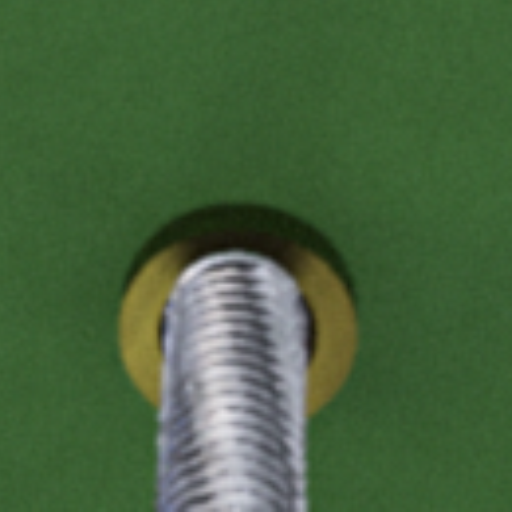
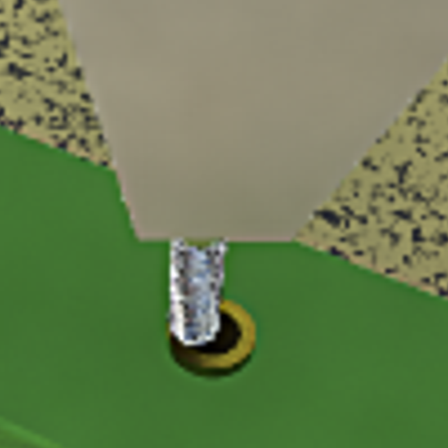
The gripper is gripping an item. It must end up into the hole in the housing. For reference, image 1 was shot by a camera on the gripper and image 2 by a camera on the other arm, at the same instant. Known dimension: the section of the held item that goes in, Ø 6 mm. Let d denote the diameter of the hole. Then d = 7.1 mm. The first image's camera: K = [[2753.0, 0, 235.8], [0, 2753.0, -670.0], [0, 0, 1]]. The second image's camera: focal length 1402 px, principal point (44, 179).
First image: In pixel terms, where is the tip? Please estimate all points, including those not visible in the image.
(236, 308)
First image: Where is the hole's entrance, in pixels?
(237, 334)
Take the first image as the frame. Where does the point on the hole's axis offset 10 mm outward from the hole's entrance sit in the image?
(233, 486)
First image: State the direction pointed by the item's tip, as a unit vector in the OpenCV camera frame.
[0.02, -0.26, 0.96]
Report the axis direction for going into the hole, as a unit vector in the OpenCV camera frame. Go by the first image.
[0.02, -0.26, 0.96]
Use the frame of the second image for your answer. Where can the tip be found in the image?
(193, 325)
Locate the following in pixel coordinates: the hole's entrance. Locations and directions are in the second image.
(211, 331)
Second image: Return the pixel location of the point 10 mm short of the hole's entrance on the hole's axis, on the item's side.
(216, 279)
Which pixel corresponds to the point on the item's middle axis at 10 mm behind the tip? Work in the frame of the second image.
(197, 272)
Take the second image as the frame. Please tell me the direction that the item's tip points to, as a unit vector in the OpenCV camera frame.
[0.04, 0.67, 0.74]
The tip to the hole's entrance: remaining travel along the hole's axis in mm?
1.3 mm
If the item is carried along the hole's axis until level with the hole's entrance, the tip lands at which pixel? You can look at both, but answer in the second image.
(193, 331)
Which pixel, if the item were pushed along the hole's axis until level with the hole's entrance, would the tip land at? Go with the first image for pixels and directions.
(236, 290)
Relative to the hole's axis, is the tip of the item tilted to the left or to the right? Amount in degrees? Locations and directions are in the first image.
0°
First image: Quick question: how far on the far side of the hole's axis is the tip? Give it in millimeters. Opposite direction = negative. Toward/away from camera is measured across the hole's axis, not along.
-2.2
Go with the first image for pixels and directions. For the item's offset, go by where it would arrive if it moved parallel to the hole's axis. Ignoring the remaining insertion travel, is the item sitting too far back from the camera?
No.
